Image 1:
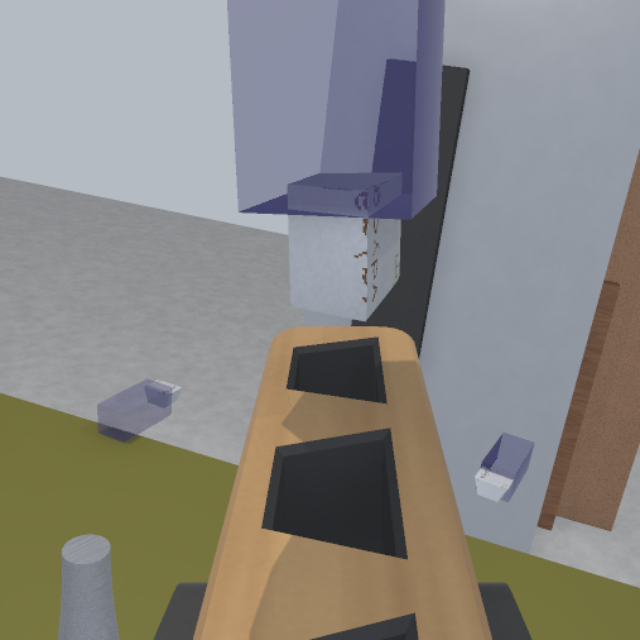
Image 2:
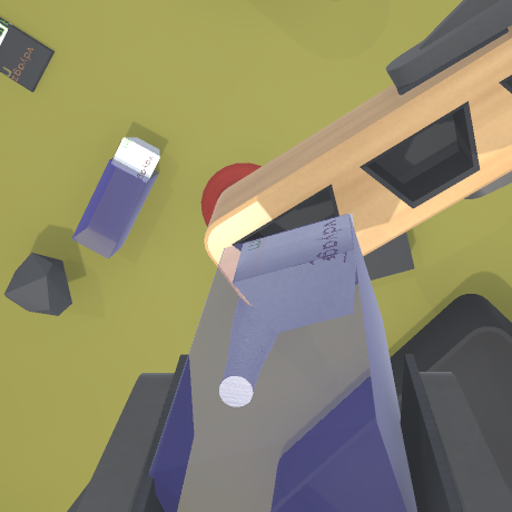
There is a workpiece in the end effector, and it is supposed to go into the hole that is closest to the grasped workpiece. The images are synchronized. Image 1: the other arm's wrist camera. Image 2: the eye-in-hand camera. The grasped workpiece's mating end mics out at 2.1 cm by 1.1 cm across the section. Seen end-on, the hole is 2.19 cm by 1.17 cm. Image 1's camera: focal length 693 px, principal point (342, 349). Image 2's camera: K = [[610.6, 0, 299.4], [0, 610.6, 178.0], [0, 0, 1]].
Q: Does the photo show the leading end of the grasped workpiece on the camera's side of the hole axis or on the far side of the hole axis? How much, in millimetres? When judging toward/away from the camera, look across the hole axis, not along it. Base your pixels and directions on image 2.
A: camera's side, 2.4 mm

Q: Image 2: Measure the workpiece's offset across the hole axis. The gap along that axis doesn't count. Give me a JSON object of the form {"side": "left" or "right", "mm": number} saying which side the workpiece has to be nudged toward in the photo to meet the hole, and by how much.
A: {"side": "left", "mm": 1.4}

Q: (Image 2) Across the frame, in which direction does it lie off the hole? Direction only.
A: right

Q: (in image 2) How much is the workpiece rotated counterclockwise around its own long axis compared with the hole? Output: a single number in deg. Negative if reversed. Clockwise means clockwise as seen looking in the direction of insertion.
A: -15

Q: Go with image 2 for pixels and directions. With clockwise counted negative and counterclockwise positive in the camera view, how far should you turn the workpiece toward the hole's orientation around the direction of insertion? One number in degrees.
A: +15°

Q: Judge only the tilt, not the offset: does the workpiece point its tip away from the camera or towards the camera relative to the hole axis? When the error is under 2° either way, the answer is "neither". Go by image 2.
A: neither

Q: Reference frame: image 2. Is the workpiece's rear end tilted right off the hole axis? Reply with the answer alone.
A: no

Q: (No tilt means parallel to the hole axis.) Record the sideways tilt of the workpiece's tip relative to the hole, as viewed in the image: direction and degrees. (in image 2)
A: Right, 2°
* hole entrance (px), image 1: (336, 366)
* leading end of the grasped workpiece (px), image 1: (345, 297)
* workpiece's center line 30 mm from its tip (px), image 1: (344, 59)
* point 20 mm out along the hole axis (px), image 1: (335, 230)
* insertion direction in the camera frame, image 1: [0.00, 0.93, 0.37]
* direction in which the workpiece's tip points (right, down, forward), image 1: [0.00, 0.94, 0.34]
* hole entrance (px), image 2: (298, 240)
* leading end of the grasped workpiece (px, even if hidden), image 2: (306, 252)
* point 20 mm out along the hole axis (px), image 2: (298, 286)
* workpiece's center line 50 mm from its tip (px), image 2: (297, 453)
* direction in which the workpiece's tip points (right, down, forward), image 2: [0.03, -0.33, 0.95]
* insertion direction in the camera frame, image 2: [0.00, -0.31, 0.95]
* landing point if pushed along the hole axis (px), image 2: (305, 229)
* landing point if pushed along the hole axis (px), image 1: (345, 373)
